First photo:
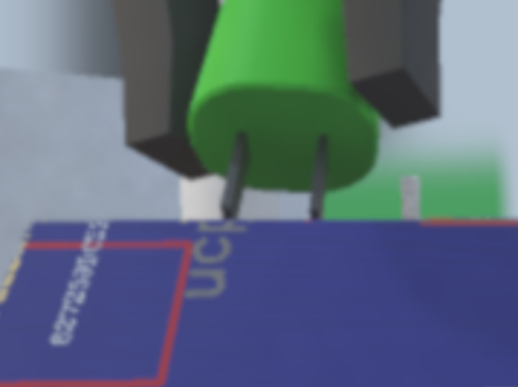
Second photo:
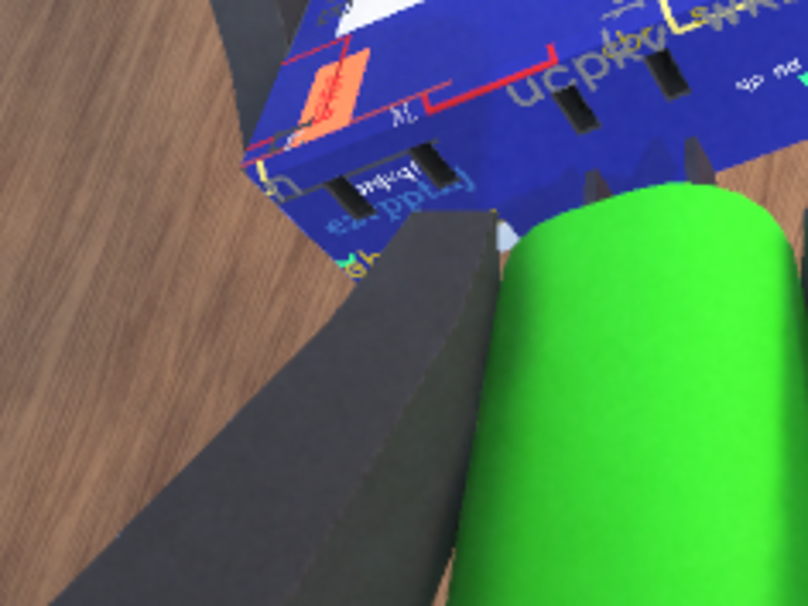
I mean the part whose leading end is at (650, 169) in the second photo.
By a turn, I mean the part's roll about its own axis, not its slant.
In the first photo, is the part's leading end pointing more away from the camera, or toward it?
Toward

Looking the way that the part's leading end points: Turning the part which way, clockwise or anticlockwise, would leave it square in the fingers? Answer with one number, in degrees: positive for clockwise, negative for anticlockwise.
23
